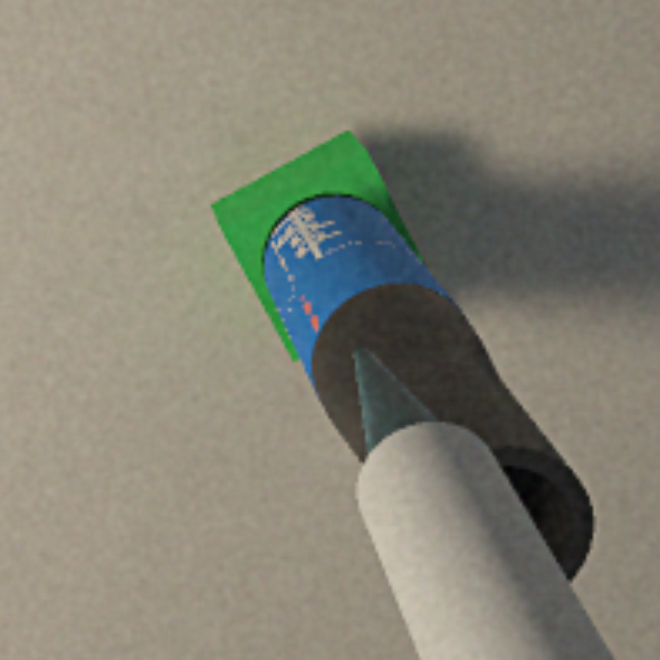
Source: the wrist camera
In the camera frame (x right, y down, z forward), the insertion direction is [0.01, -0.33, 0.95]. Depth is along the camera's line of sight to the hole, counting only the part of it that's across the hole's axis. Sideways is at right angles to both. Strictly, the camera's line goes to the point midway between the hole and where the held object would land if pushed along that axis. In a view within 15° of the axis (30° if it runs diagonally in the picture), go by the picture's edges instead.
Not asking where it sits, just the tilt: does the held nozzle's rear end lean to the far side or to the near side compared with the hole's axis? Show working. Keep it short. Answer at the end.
Leading end at (362, 355)
50 mm back along its center line: (466, 563)
If it were straight, that would be at (461, 526)
The difference has a component of 35.8 px to the far side
At about 9.72 px/mm, that's 35.8 / 9.72 = 3.7 mm
Its rear end leans asin(3.7 / 50) = 4° that way, so its leading end points to the near side
=> Far side
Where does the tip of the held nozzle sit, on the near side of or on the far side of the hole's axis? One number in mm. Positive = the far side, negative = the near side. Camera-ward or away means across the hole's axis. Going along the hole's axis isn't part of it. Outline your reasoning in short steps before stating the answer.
Leading end at (362, 355), hole at (500, 533)
Gap along the axis ≈ 1.9 mm
Pushed straight in, it lands at (360, 350)
Its miss has a component of 228.1 px to the near side
Scale that way ≈ 7.42 px/mm
Offset = 228.1 / 7.42 = 30.7 mm
=> -30.7
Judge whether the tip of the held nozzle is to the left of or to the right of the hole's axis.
Left
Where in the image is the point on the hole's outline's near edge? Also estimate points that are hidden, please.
(466, 476)
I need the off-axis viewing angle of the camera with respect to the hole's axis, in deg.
29
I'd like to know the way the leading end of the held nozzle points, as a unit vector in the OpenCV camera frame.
[-0.01, -0.40, 0.92]
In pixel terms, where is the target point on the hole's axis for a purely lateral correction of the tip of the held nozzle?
(504, 539)
